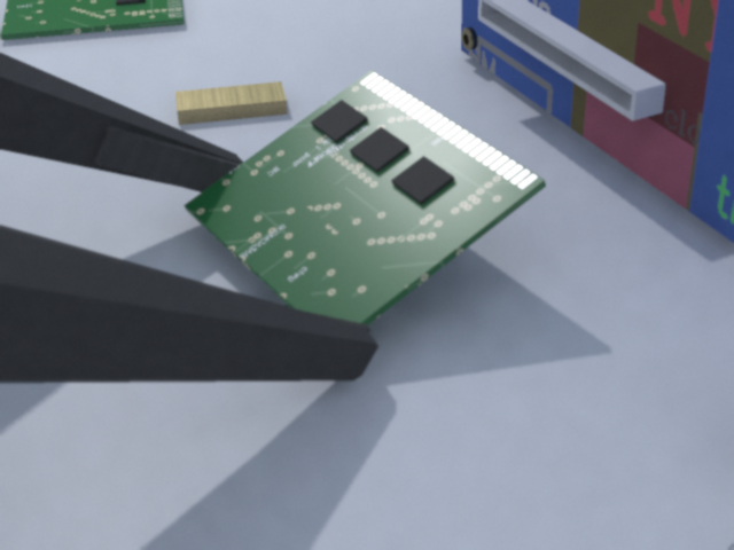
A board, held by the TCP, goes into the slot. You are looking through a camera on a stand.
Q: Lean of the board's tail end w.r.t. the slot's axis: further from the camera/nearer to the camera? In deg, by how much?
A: Further, 5 degrees

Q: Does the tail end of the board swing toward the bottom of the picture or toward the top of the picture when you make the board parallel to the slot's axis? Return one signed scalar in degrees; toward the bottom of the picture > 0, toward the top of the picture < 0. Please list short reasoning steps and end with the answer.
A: Leading end at (452, 123)
30 mm back along its center line: (330, 214)
If it were straight, that would be at (310, 160)
The difference has a component of 58.2 px toward the bottom of the picture
At about 5.44 px/mm, that's 58.2 / 5.44 = 10.7 mm
Its tail end leans asin(10.7 / 30) = 21° that way, so its leading end points toward the top of the picture
So: -21

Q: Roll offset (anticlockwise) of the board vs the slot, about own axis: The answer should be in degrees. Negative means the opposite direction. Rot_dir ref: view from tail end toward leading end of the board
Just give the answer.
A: -2

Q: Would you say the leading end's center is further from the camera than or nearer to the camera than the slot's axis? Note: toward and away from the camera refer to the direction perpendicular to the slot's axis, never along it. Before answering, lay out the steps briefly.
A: Leading end at (452, 123), slot at (550, 52)
Gap along the axis ≈ 34.6 mm
Pushed straight in, it lands at (602, 84)
Its miss has a component of 43.5 px nearer to the camera
Scale that way ≈ 2.65 px/mm
Offset = 43.5 / 2.65 = 16.4 mm
So: Nearer
